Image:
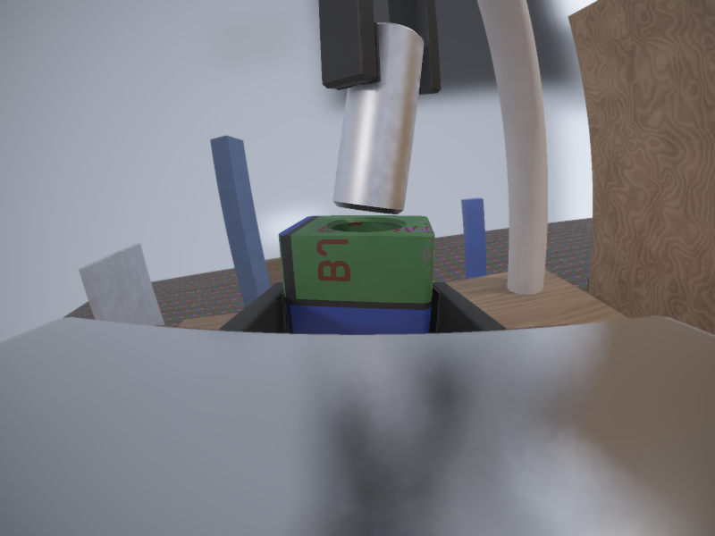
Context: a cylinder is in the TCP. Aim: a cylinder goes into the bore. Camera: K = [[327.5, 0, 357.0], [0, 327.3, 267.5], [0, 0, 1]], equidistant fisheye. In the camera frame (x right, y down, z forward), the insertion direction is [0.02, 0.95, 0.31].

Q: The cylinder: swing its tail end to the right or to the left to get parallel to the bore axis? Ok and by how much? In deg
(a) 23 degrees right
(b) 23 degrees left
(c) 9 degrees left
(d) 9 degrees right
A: c

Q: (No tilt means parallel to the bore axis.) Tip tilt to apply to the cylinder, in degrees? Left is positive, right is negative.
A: -9°

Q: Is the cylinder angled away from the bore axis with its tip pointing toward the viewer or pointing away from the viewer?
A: Toward

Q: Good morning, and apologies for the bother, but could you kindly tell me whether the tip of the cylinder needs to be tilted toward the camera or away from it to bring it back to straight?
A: Away
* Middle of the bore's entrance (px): (366, 223)
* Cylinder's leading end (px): (367, 210)
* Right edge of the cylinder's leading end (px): (397, 214)
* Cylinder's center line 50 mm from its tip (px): (383, 89)
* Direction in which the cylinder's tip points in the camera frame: [-0.13, 0.97, 0.22]
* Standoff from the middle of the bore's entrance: 5.5 mm
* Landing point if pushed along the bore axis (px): (367, 223)
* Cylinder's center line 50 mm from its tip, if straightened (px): (364, 84)
